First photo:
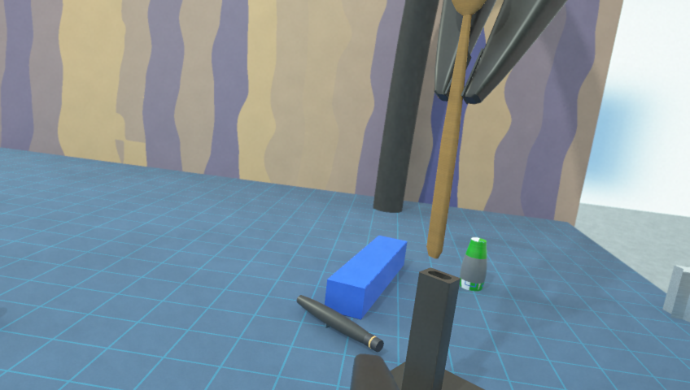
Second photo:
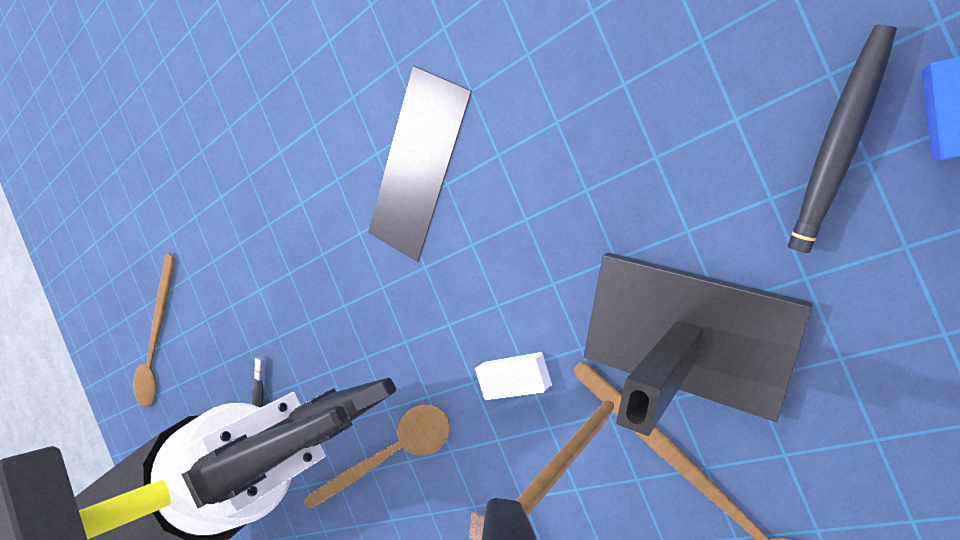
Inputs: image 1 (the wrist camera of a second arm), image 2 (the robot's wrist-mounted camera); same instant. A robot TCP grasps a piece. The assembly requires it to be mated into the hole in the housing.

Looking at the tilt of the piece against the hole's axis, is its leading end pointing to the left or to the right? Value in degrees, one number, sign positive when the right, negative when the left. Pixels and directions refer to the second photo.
0
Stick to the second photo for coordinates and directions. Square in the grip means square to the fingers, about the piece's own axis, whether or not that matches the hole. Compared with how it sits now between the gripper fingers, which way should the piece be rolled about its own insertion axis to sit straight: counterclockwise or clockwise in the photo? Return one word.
counterclockwise
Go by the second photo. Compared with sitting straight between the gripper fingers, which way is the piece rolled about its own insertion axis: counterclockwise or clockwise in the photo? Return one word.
clockwise
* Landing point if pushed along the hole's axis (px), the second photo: [618, 396]
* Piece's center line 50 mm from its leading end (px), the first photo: [448, 149]
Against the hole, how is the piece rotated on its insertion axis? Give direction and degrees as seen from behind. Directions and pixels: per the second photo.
Clockwise 16°
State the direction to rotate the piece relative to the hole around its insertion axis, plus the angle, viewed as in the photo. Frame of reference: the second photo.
counterclockwise, 16°
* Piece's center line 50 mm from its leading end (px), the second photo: [540, 486]
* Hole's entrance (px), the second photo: [637, 407]
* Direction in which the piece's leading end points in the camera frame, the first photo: [-0.10, 0.98, 0.19]
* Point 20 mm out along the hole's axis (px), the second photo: [617, 433]
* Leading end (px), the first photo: [433, 256]
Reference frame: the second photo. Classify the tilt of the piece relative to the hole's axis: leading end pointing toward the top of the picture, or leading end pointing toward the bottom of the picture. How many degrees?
Down, 1°
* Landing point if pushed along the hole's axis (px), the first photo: [430, 277]
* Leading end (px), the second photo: [608, 408]
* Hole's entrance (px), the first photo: [439, 275]
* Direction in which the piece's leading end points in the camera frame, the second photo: [0.50, -0.18, 0.85]
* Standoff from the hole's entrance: 10.0 mm
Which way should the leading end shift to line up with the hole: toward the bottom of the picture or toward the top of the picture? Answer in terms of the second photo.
Down
